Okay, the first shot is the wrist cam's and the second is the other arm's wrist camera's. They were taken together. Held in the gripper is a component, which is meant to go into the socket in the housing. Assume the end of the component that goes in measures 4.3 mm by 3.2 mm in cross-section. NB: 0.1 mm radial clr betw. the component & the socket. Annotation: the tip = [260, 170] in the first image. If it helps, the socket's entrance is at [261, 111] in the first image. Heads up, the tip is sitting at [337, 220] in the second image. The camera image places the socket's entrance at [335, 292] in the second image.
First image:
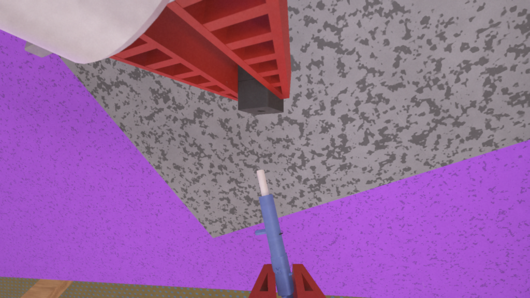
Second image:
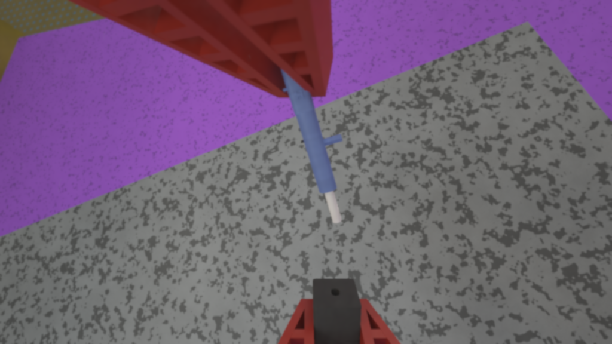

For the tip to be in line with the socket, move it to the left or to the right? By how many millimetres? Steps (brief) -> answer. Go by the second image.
Tip at [337, 220], socket at [335, 292]
Gap along the axis ≈ 30.0 mm
Pushed straight in, it lands at [335, 294]
Its miss has a component of 0.3 px to the right
Scale that way ≈ 2.6 px/mm
Offset = 0.3 / 2.6 = 0.1 mm
Answer: 0.1 mm left

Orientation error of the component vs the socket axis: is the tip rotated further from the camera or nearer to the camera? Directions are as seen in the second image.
further

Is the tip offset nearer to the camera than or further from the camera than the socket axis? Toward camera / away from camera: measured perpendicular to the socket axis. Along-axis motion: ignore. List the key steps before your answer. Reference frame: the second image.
The second image: tip at [337, 220], socket at [335, 292]
The first image: tip at [260, 170], socket at [261, 111]
Let g be the gap along the axis, d the offset away from the second image's camera, and s the offset to the right in the second image
s ≈ 0.1 mm
In the second image it looks 24.1 mm out along the axis: 0.83 g + 0.56 d = 24.1
In the first image it looks 29.4 mm out along the axis: 0.99 g + 0.16 d + 0.07 s = 29.4
Solving: g = 29.9 mm, d = -1.3 mm
Answer: nearer
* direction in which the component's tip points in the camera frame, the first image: [-0.21, -0.95, 0.22]
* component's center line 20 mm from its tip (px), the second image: [322, 169]
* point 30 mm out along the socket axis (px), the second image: [336, 219]
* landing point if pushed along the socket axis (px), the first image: [260, 110]
